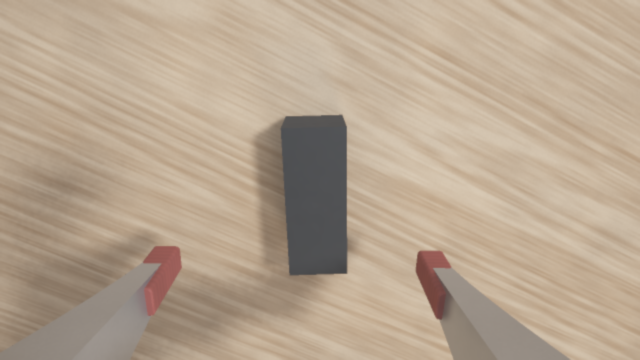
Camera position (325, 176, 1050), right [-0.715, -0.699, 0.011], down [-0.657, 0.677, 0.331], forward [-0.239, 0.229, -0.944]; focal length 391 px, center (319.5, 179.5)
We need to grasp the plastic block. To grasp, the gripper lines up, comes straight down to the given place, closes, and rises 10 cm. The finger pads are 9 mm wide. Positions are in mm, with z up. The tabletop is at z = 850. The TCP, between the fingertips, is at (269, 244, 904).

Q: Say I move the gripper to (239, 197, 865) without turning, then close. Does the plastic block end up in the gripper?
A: No.
